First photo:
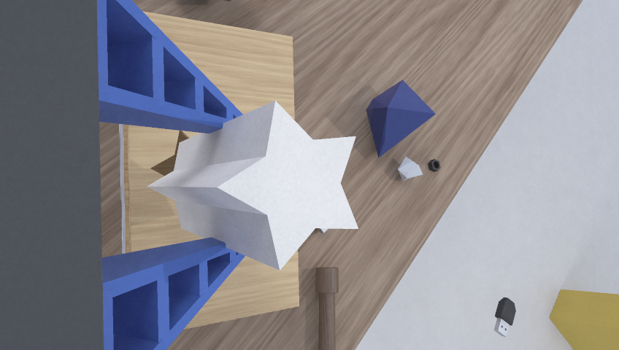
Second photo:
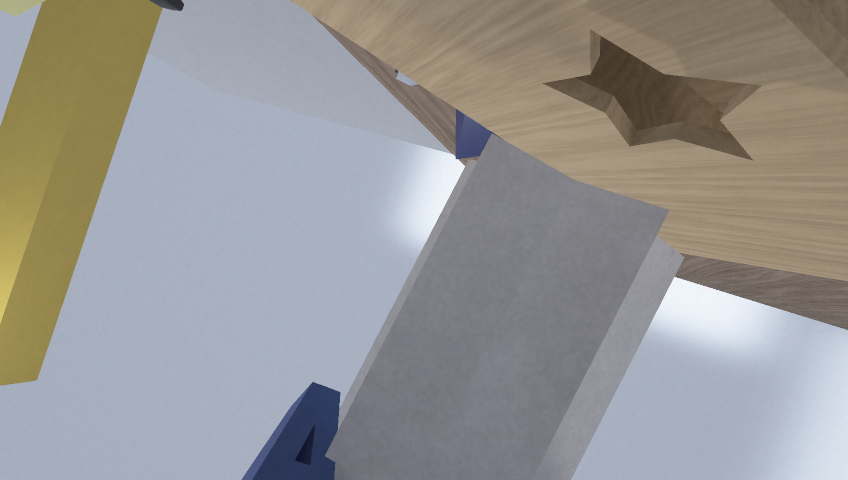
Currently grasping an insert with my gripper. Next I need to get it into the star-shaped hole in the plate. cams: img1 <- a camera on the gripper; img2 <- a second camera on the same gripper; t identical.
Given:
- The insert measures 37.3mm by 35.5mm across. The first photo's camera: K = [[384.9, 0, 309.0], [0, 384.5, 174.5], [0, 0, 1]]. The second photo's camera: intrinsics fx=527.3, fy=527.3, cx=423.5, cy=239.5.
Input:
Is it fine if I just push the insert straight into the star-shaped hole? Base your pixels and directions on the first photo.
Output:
No. Tilt the insert's back end 2° left, pivoting on its leading end. Move the insert 4 mm right and 8 mm toward the top of the picture. Then guide it straight in.
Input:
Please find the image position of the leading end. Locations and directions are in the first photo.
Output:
(194, 184)
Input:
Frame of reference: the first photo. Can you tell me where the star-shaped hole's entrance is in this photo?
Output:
(193, 167)
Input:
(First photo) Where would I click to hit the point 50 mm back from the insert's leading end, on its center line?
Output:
(232, 184)
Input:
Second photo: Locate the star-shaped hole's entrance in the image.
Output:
(649, 105)
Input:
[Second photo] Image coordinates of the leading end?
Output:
(571, 197)
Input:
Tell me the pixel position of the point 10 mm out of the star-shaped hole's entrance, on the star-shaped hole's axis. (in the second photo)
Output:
(623, 158)
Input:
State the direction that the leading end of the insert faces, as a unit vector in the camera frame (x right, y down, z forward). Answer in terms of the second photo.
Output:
[0.46, -0.89, 0.01]
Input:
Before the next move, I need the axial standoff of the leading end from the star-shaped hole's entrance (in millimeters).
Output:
21 mm
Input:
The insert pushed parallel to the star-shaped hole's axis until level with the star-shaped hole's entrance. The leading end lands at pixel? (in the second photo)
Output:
(632, 73)
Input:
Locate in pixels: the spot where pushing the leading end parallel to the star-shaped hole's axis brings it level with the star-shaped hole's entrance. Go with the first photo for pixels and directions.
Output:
(185, 184)
